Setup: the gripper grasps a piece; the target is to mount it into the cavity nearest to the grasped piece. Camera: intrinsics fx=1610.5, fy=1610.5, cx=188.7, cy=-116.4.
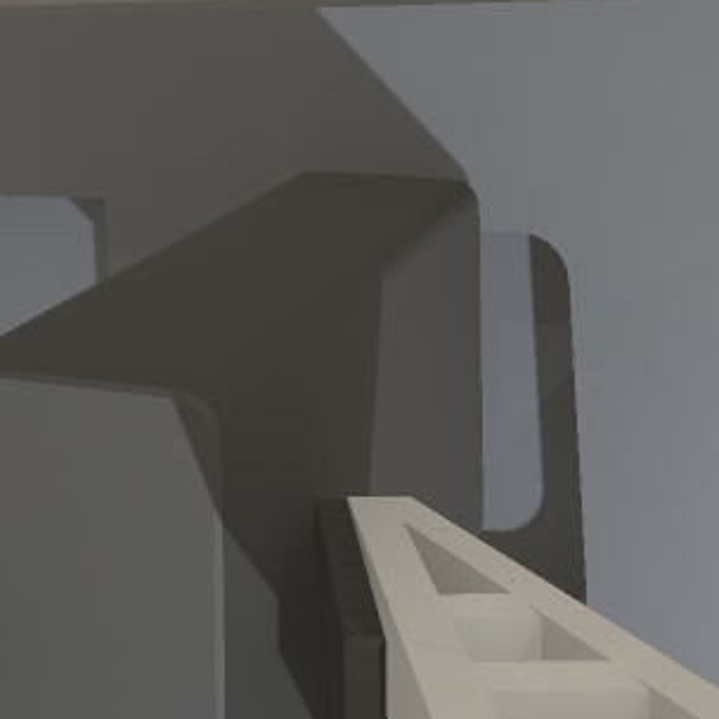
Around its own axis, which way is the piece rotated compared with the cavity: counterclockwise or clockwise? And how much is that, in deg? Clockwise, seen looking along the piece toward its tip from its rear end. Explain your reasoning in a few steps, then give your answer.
Across its tip, its midline runs from (293, 342) to (478, 361)
Matched to the cavity, that would run from (293, 346) to (478, 357)
So it's rolled about 2° clockwise
Answer: clockwise, 2 deg

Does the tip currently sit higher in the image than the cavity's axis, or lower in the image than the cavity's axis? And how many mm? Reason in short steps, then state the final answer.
Tip at (384, 351), cavity at (455, 430)
Gap along the axis ≈ 2.0 mm
Pushed straight in, it lands at (388, 346)
Its miss has a component of 76.6 px up in the image
Scale that way ≈ 9.23 px/mm
Offset = 76.6 / 9.23 = 8.3 mm
Answer: higher, 8.3 mm

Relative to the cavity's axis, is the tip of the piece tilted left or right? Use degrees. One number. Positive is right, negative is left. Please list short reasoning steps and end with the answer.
Tip at (384, 351)
50 mm back along its center line: (217, 523)
If it were straight, that would be at (243, 525)
The difference has a component of 26.1 px left
At about 12.17 px/mm, that's 26.1 / 12.17 = 2.1 mm
Its rear end leans asin(2.1 / 50) = 2° that way, so its tip points right
Answer: 2

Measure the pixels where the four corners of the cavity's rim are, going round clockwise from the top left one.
(327, 228), (566, 232), (589, 643), (348, 619)

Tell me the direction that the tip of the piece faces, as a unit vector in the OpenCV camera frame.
[0.38, 0.00, 0.93]

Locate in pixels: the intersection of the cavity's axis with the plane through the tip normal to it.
(451, 436)
